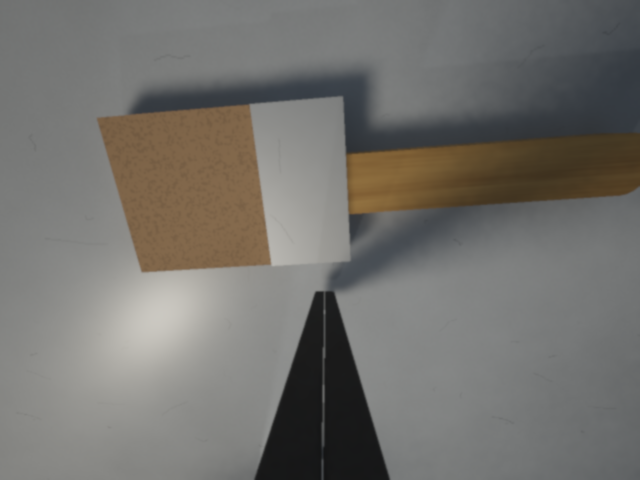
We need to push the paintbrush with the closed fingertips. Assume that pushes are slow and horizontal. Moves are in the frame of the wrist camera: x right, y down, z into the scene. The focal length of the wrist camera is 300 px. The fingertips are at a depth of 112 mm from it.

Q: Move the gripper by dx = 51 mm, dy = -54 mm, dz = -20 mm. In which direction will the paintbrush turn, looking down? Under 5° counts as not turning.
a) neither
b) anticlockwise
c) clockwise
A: b
